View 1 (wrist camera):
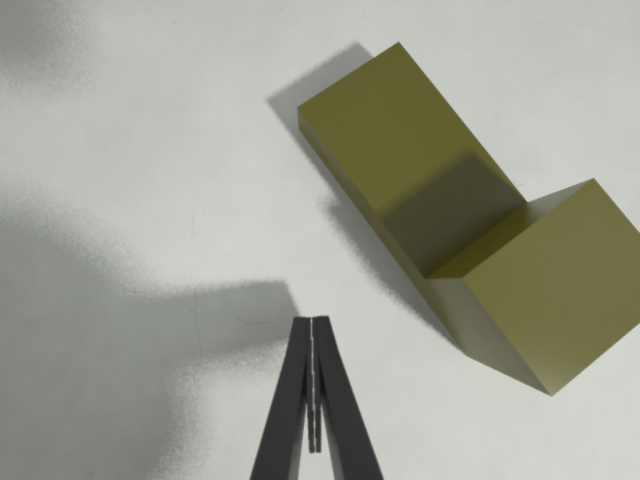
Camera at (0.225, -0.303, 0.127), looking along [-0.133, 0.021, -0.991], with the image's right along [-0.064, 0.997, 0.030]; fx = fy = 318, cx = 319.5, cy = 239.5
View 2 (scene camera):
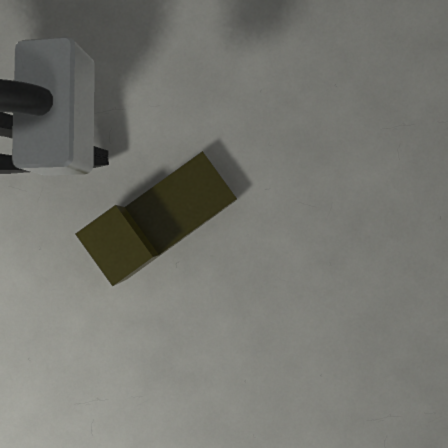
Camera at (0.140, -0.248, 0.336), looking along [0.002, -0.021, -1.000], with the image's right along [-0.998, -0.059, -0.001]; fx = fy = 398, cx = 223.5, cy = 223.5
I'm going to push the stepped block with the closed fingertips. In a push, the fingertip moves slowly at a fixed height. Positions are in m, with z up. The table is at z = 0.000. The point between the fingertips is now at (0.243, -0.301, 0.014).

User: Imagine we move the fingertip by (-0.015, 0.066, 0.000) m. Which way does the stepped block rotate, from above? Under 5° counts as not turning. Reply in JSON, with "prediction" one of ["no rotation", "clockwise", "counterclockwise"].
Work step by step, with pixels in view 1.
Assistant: The push goes from (311, 336) to (500, 303).
In view 1, it goes mostly right.
The center of mass is at (462, 223).
The push's line passes below the center of mass.
Pushing right, below the center of mass, turns it counterclockwise.
Answer: {"prediction": "counterclockwise"}
